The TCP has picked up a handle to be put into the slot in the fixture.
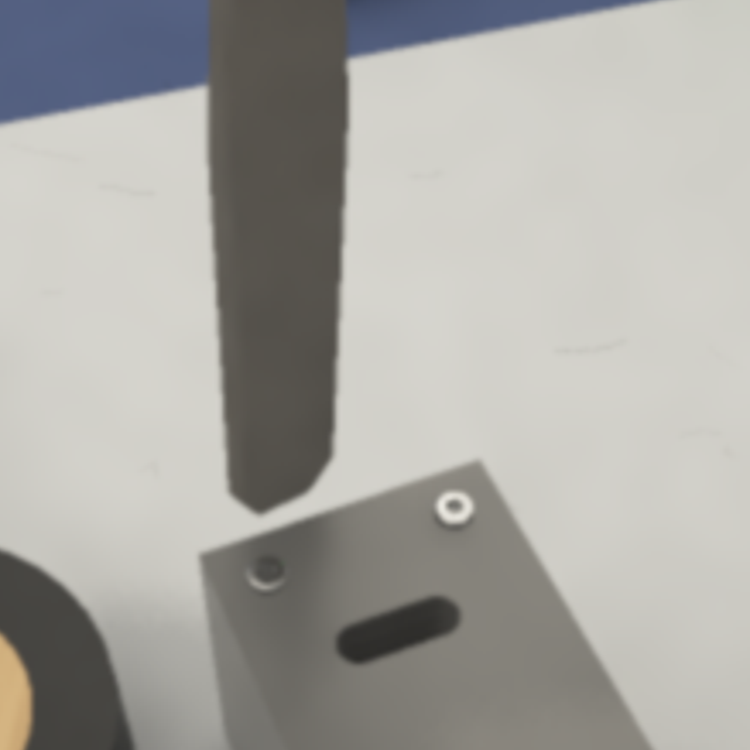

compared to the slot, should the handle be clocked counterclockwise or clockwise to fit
clockwise
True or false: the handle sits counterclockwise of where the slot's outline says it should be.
True.
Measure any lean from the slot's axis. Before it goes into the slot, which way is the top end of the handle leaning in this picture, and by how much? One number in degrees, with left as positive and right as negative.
-1.7°
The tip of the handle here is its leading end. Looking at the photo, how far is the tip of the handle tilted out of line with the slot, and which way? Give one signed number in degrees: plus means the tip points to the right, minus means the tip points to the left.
-1.7°
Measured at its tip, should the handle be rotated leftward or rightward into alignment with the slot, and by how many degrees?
Rightward, 1.7°
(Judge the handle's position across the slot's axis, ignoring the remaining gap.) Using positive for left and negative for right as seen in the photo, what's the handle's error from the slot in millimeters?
+11.8 mm
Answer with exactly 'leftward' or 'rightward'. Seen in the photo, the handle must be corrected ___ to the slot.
rightward
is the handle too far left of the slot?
yes
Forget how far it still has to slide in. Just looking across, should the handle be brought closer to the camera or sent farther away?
closer
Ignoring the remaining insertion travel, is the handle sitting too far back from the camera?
Yes.
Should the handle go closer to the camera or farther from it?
Closer
